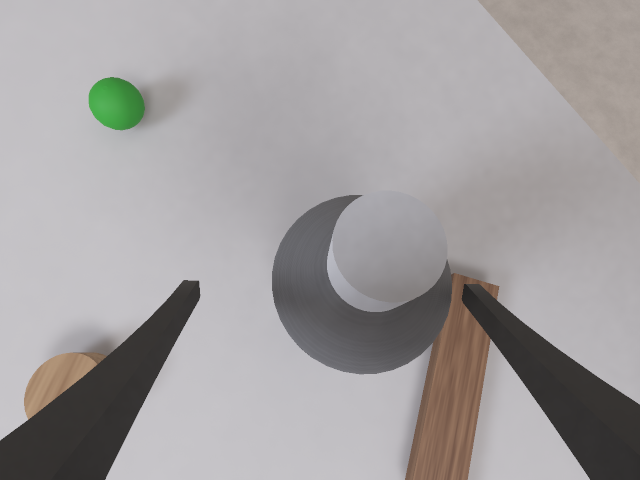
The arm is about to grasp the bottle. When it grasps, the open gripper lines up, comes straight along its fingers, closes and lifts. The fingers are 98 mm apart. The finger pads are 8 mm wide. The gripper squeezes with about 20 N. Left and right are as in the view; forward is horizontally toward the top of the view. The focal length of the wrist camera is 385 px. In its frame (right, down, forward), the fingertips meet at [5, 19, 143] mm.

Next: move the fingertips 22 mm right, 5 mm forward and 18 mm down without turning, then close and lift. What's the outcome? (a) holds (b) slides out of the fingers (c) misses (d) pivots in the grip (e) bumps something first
a

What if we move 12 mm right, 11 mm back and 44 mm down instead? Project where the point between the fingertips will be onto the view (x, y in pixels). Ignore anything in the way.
[352, 326]

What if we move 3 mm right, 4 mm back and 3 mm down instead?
[341, 302]
